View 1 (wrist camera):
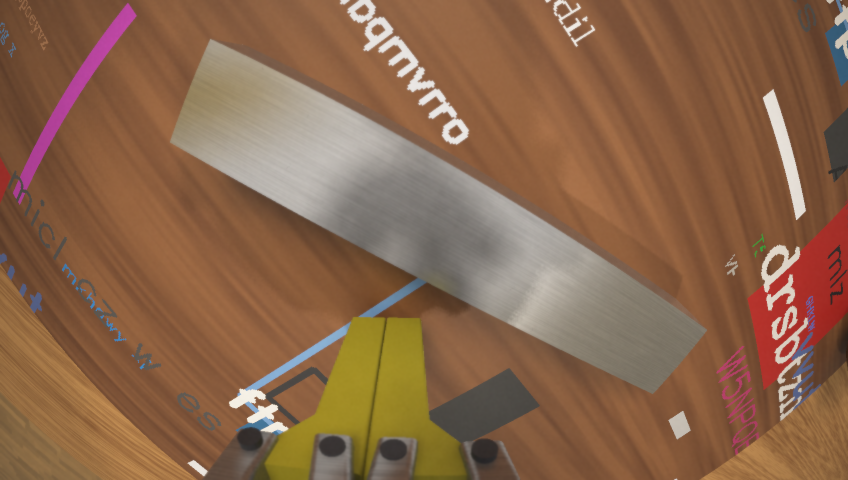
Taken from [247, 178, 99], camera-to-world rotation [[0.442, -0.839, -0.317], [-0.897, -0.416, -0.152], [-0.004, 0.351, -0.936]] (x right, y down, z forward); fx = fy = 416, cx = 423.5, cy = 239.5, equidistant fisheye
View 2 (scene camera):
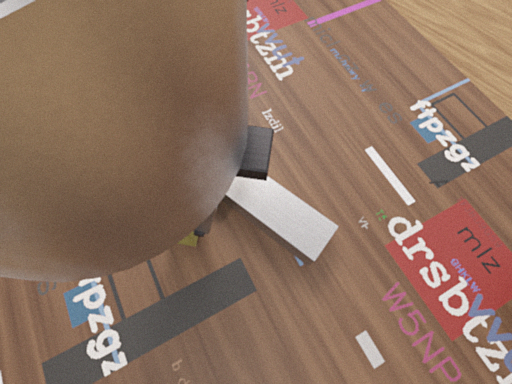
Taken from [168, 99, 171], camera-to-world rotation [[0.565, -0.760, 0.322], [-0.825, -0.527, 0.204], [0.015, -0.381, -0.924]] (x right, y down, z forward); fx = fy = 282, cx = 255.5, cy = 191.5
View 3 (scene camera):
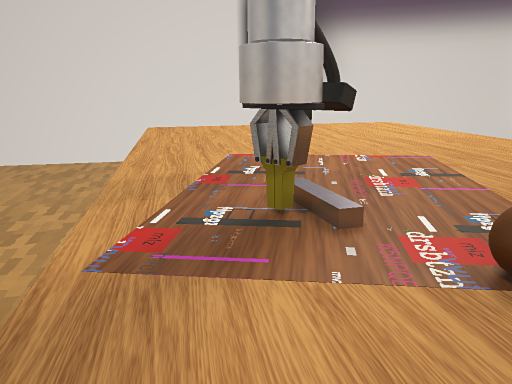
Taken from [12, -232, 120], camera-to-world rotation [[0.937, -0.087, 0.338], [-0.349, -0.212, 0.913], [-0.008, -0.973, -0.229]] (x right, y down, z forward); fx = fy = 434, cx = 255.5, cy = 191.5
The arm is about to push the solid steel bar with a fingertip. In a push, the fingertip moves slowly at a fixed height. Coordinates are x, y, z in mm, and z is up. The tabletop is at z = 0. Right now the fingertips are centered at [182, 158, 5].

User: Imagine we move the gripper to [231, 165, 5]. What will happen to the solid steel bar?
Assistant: It slides, and turns clockwise by about 20° (seen from above).
